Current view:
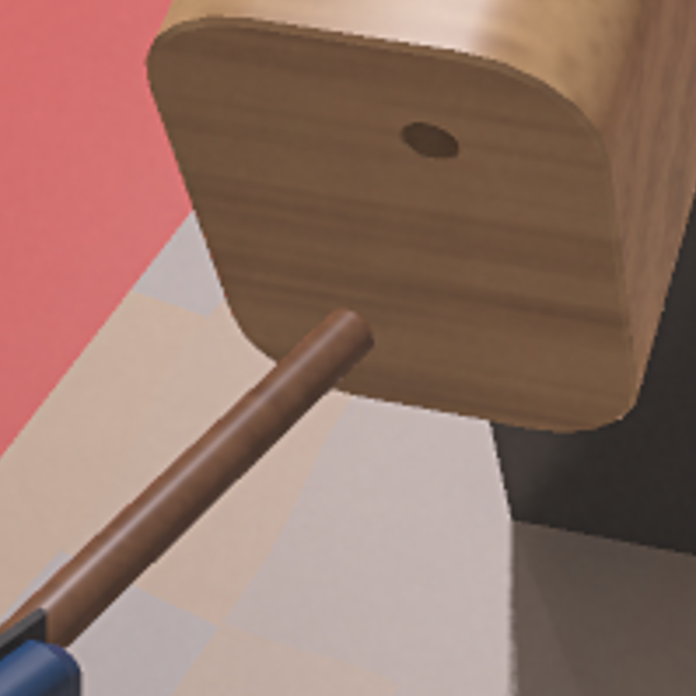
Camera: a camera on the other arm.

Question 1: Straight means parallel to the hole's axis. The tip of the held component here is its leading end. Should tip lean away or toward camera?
toward

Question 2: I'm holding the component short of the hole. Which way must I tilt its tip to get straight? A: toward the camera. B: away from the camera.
A

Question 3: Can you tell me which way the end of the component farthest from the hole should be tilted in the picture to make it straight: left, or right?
Right

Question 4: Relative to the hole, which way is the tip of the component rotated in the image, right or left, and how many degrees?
Right, 22 degrees

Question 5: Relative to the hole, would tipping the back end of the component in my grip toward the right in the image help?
Yes

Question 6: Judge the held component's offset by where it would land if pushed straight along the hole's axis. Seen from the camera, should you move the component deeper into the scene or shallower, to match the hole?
Shallower

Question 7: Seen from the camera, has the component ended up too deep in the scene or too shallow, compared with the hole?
Too deep

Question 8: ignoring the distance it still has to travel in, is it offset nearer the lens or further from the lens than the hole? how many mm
further from the lens, 4.1 mm
